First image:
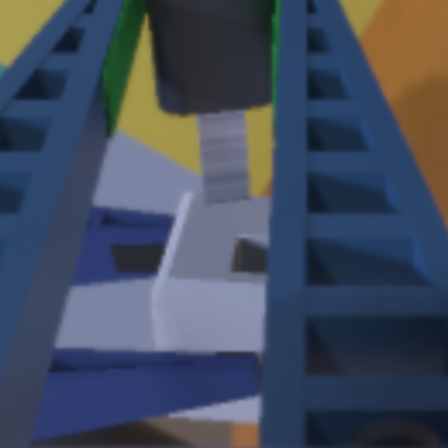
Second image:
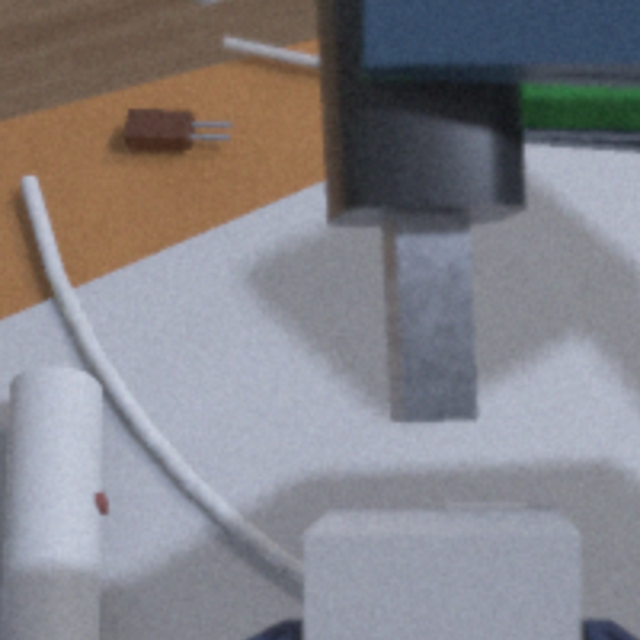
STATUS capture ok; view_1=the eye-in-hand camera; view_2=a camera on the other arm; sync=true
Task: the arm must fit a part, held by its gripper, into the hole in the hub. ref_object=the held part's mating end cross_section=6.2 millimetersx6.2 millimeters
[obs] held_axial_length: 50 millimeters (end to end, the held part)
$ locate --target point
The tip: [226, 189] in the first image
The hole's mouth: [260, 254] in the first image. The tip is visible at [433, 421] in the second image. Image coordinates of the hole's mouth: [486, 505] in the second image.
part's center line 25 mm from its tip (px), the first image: [213, 27]
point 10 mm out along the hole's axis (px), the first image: [259, 195]
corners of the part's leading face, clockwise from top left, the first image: [202, 179], [246, 174], [250, 200], [205, 205]
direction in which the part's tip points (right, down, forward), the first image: [0.03, 0.91, 0.41]
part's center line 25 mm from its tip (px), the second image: [420, 115]
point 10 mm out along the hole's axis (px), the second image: [486, 390]
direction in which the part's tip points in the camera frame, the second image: [0.04, 0.99, 0.13]
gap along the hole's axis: 7 mm
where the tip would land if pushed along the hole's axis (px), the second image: [434, 507]
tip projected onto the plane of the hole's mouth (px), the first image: [227, 231]
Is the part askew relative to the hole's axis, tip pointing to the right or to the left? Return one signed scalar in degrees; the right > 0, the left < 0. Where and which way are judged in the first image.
2
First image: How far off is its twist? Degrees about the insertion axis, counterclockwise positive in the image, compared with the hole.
+15
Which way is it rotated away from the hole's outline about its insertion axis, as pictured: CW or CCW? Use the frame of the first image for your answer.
CCW
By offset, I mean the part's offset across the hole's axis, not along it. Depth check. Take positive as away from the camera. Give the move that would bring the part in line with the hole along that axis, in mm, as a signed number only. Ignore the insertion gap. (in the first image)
-5
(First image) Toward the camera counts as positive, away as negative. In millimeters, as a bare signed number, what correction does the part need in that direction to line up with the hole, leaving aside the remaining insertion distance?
5
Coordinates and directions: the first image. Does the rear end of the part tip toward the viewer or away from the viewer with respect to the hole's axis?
away
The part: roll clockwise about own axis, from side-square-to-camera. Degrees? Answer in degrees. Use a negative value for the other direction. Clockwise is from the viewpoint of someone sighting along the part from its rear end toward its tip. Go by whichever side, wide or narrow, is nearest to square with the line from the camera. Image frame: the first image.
-3
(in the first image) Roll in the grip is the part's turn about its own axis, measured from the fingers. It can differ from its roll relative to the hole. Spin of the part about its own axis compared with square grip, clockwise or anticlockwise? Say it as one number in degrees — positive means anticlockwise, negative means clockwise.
9
